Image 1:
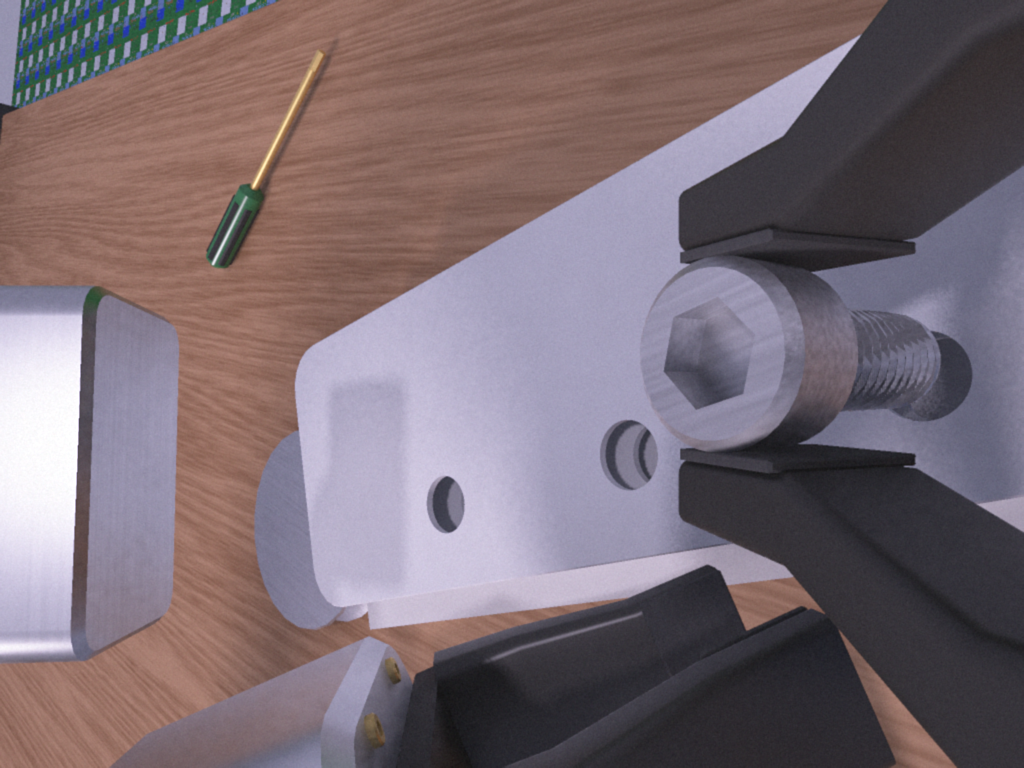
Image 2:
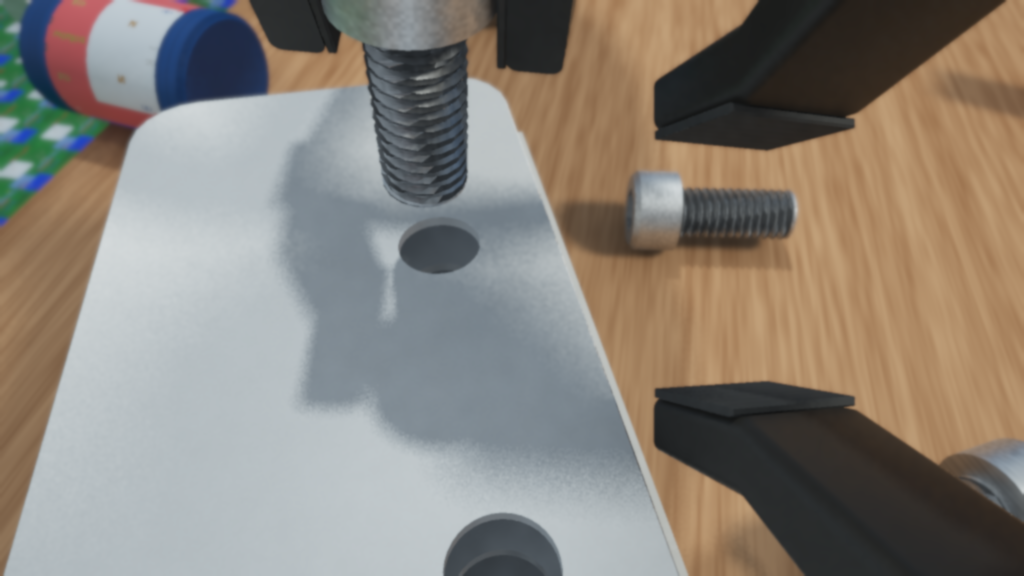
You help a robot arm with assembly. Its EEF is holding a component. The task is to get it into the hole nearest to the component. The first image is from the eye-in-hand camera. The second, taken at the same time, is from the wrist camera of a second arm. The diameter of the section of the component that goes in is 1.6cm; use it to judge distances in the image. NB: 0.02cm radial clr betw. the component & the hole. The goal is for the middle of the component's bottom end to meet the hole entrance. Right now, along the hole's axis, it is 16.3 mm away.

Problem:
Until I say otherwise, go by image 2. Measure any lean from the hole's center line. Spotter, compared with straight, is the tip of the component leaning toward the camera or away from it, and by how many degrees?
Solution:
Away from the camera, 7°

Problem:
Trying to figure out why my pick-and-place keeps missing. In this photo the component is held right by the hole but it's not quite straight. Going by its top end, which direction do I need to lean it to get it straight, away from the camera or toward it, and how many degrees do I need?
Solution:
Away from the camera, 7°

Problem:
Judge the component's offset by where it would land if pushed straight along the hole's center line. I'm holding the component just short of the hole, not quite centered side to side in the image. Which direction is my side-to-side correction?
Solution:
Rightward.

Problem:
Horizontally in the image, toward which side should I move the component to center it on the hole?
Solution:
The right.

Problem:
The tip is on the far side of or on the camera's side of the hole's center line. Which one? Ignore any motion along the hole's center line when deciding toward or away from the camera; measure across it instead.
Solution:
Far side

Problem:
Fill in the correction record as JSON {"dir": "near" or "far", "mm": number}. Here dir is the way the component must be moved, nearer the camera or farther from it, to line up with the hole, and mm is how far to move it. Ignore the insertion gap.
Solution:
{"dir": "near", "mm": 1}

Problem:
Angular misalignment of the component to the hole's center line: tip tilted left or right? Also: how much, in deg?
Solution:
Left, 1°
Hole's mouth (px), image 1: (920, 375)
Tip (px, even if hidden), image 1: (892, 361)
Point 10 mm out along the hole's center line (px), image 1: (902, 372)
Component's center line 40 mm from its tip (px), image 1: (751, 355)
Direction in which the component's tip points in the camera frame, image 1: [0.77, 0.00, 0.64]
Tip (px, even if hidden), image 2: (425, 178)
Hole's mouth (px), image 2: (439, 244)
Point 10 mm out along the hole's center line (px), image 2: (435, 206)
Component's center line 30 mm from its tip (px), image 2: (414, 33)
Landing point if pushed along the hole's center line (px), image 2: (432, 242)
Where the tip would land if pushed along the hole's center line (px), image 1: (924, 367)

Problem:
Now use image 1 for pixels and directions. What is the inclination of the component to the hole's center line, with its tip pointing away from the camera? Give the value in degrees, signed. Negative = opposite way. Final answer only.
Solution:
-6

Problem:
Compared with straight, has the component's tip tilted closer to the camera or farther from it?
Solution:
Closer to the camera.
